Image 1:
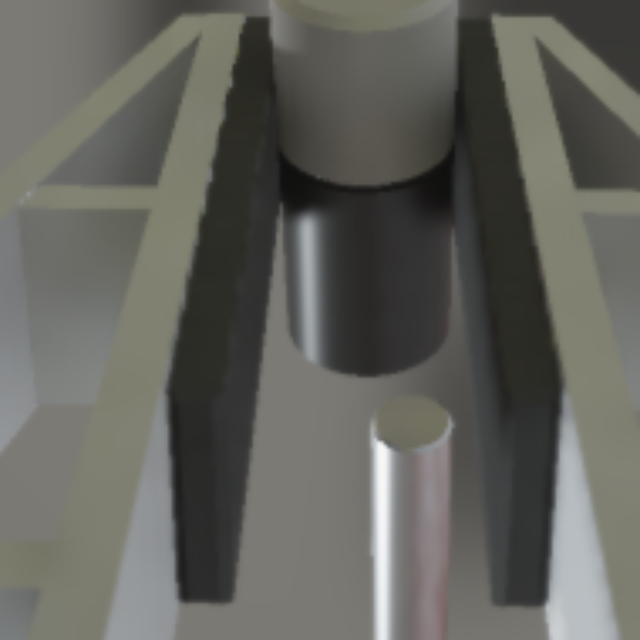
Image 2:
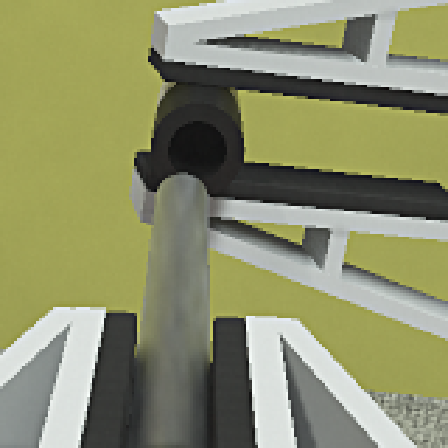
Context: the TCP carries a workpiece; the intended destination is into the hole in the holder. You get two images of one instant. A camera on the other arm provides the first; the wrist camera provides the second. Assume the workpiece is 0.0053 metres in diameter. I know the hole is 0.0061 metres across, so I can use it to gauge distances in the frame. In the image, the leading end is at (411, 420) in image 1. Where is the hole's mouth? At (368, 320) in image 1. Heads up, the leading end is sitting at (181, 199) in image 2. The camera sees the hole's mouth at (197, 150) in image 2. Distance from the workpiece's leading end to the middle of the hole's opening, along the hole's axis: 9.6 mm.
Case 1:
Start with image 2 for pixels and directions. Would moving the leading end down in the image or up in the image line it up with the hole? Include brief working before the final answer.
Leading end at (181, 199), hole at (197, 150)
Gap along the axis ≈ 9.6 mm
Pushed straight in, it lands at (183, 174)
Its miss has a component of 23.5 px down in the image
Scale that way ≈ 9.49 px/mm
Offset = 23.5 / 9.49 = 2.5 mm
=> Up
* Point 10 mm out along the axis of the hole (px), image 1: (370, 437)
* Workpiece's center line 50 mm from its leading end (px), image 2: (170, 410)
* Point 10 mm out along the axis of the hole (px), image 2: (196, 175)
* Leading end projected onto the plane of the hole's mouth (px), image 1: (412, 308)
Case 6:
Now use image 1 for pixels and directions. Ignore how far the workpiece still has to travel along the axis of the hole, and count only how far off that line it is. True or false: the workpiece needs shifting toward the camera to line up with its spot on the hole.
True
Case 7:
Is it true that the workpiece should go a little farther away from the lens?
No
